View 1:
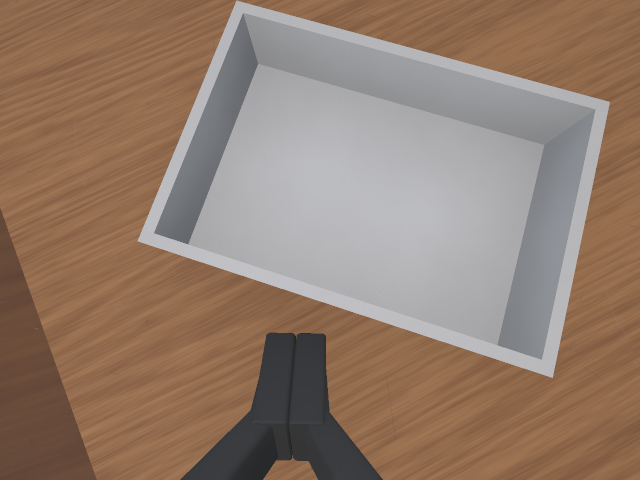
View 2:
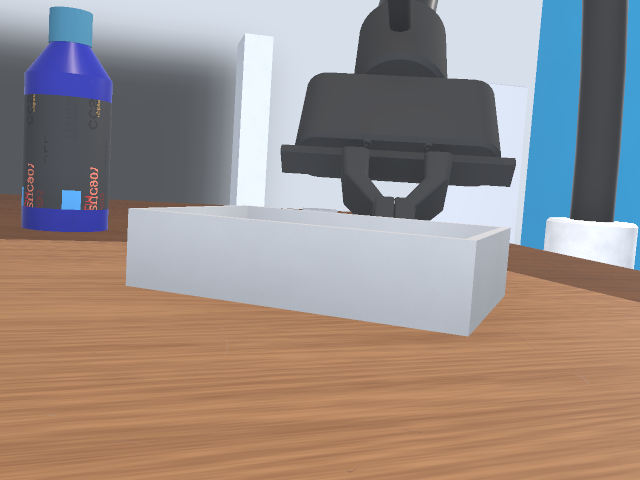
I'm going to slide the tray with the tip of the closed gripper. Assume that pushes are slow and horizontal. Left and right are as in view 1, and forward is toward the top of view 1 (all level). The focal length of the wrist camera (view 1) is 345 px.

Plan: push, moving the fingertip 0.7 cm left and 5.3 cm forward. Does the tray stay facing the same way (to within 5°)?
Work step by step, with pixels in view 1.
The push goes from (297, 355) to (279, 209).
In view 1, it goes mostly up.
The center of mass is at (370, 189).
The push's line passes left of the center of mass.
Pushing up, left of the center of mass, turns it clockwise.
Answer: No

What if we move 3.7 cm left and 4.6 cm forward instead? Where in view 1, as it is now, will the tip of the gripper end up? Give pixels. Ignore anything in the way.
(202, 227)

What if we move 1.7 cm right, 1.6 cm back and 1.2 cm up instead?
(348, 414)

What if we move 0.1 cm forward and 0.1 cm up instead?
(297, 353)

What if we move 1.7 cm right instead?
(346, 355)

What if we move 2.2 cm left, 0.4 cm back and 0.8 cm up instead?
(229, 370)
